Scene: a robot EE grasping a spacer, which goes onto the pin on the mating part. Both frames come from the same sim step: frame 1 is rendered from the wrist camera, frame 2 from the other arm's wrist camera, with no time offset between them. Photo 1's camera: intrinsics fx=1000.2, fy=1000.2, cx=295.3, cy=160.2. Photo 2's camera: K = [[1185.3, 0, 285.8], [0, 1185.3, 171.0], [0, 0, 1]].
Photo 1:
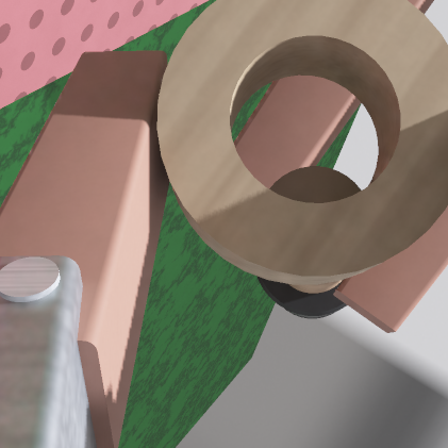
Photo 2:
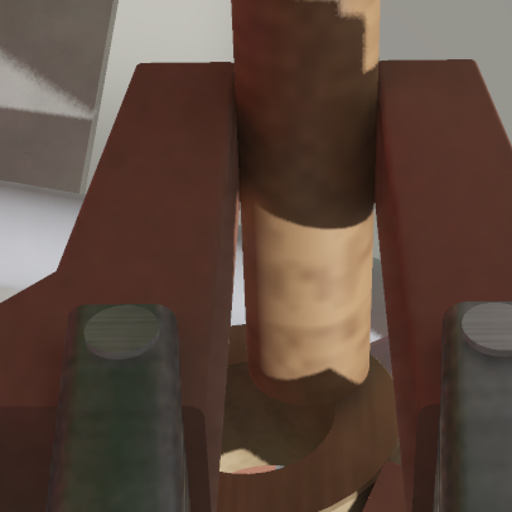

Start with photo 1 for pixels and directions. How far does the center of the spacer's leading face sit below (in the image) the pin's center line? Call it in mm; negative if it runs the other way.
-8.3
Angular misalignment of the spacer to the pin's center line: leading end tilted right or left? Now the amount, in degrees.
Left, 5°
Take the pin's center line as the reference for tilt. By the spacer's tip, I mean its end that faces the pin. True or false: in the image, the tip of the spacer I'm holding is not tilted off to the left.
False
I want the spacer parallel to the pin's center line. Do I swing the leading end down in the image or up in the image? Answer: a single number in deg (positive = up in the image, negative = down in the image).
1
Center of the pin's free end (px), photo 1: (314, 222)
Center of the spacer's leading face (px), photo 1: (304, 147)
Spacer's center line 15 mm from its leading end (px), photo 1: (315, 118)
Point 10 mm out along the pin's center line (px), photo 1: (315, 212)
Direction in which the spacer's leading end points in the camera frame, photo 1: [-0.07, 0.18, 0.98]
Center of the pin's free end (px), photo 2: (308, 362)
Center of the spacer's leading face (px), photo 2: (252, 414)
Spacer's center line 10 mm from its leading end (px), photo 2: (260, 486)
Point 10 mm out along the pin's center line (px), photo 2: (308, 430)
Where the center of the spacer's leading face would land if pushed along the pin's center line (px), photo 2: (251, 404)
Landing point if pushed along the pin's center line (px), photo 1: (304, 149)
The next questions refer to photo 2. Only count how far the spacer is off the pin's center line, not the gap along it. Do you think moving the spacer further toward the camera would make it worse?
Yes
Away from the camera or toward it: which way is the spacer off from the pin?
toward
